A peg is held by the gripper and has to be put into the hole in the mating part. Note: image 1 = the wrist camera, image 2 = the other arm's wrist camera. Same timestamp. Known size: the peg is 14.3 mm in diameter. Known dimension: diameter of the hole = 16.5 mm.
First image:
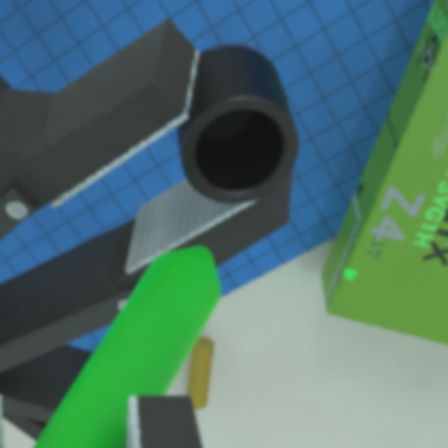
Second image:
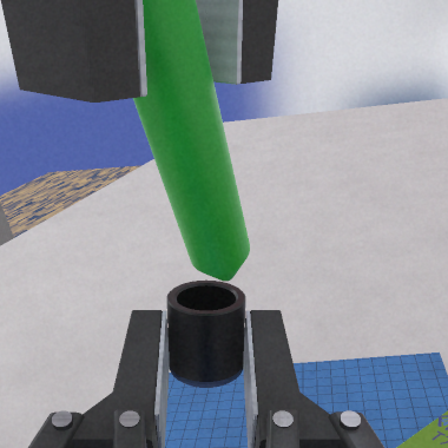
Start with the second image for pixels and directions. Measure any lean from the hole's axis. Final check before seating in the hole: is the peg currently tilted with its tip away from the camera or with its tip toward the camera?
It is tilted with its tip 25° away from the camera.
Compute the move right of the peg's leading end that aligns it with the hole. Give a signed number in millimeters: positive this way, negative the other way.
-5.2
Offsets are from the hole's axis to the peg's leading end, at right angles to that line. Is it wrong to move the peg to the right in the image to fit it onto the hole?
Yes
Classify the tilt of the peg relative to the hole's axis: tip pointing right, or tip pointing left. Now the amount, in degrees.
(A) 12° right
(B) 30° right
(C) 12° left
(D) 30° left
A
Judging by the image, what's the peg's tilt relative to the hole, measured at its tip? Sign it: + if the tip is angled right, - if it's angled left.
12°
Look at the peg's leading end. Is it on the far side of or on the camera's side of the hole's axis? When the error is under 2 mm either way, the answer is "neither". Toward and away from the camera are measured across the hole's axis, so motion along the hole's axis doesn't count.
camera's side
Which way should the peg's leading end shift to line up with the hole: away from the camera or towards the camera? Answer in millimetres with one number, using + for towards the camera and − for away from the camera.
-14.4
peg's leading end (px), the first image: (202, 254)
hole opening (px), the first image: (239, 153)
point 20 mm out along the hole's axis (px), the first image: (253, 211)
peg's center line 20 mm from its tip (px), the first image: (160, 323)
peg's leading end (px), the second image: (226, 275)
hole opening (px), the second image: (206, 296)
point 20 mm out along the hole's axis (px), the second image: (206, 226)
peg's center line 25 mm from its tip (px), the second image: (204, 197)
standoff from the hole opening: 12.7 mm
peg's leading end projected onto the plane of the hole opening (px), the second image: (225, 321)
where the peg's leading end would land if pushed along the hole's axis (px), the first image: (196, 217)
